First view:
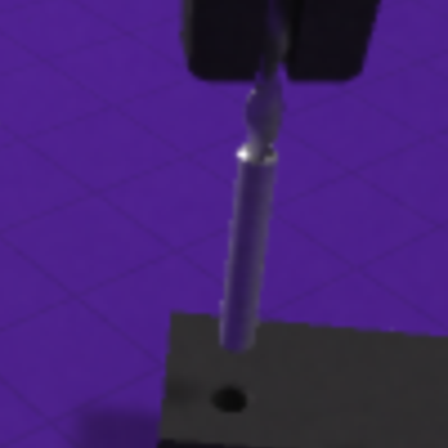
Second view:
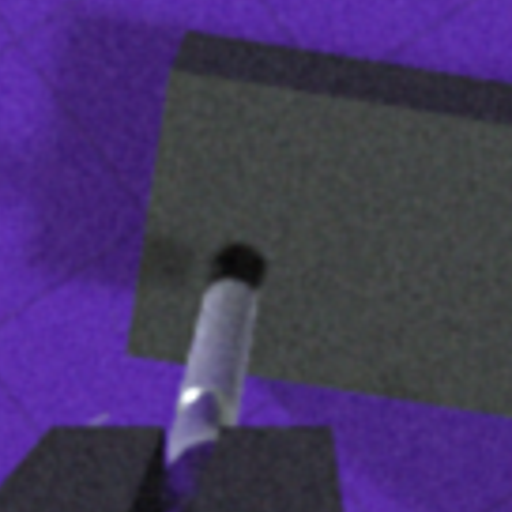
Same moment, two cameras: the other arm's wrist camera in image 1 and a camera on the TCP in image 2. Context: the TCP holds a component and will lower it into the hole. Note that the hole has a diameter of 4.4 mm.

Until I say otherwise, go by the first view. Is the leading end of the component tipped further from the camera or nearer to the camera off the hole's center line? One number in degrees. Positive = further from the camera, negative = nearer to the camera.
0
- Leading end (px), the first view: [236, 343]
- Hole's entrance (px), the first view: [230, 397]
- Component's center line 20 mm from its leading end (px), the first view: [253, 194]
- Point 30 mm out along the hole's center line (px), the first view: [256, 178]
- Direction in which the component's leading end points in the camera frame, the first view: [-0.09, 0.82, 0.56]
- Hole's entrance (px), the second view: [237, 273]
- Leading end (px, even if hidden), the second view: [230, 303]
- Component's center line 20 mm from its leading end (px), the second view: [212, 390]
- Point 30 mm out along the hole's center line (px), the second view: [212, 400]
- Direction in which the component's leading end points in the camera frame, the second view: [0.00, -0.18, 0.98]
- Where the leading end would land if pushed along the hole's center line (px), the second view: [236, 273]
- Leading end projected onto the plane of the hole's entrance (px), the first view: [229, 397]
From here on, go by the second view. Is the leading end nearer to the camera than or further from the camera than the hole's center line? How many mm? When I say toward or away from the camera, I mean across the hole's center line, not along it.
0.1 mm further
